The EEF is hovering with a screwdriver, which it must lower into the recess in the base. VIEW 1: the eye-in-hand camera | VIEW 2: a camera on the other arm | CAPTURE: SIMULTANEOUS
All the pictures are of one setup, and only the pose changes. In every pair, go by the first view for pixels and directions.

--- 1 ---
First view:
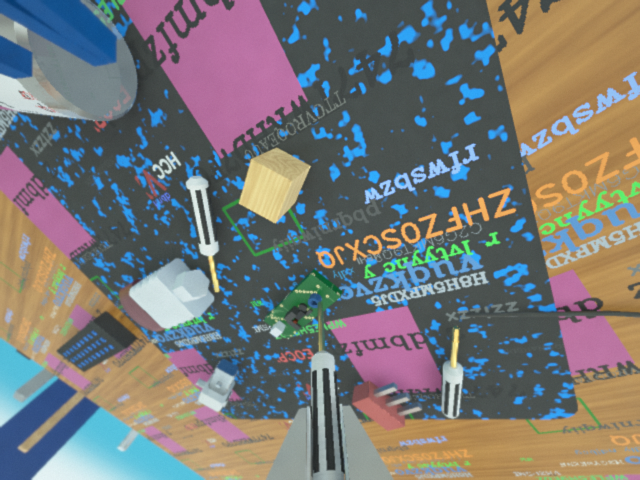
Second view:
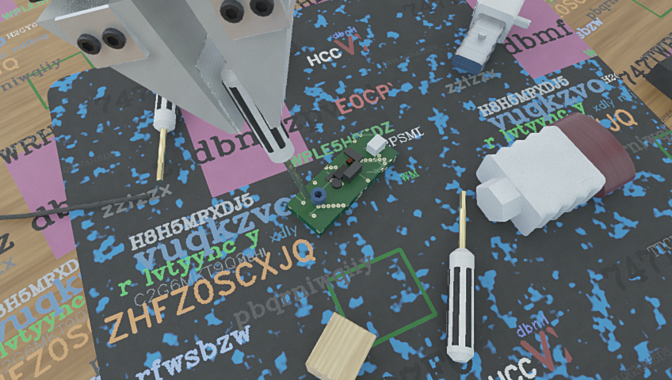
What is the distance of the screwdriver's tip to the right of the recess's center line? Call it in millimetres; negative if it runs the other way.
+3
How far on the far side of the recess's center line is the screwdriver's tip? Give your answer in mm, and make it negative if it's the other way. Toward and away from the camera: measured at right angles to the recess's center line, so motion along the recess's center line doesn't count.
-5
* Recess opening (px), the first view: (313, 303)
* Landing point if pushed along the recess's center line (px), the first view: (321, 299)
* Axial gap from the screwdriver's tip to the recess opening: 3 mm

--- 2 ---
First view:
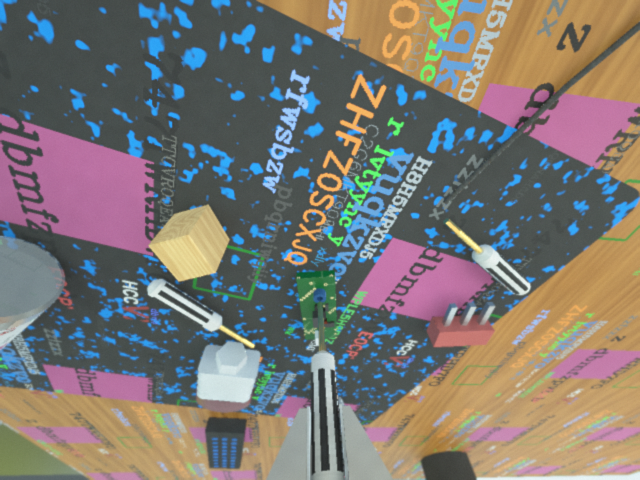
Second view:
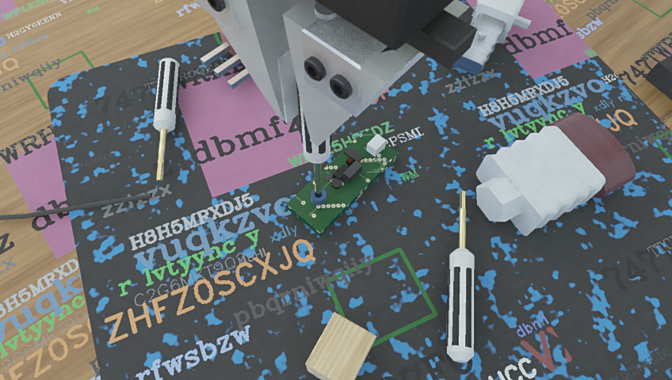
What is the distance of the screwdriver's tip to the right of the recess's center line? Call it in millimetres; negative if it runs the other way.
0
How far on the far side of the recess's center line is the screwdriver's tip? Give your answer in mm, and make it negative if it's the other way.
0
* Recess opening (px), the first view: (319, 298)
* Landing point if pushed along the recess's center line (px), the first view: (319, 298)
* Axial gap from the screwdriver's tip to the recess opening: 3 mm

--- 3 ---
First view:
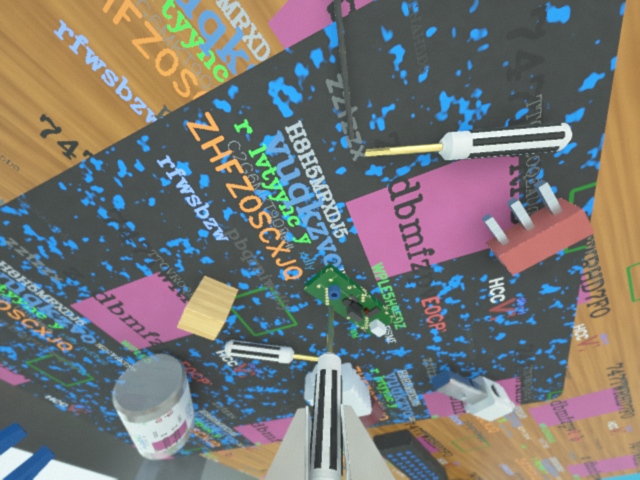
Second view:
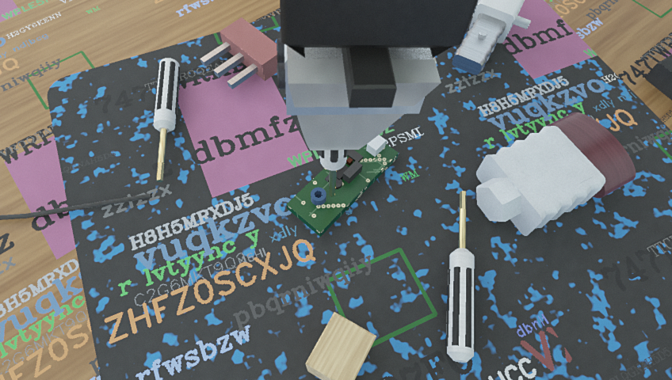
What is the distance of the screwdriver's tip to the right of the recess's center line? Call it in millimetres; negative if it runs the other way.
-2
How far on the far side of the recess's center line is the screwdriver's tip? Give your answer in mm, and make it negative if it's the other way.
+6
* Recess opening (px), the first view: (334, 295)
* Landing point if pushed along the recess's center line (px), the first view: (331, 303)
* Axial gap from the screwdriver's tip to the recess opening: 3 mm
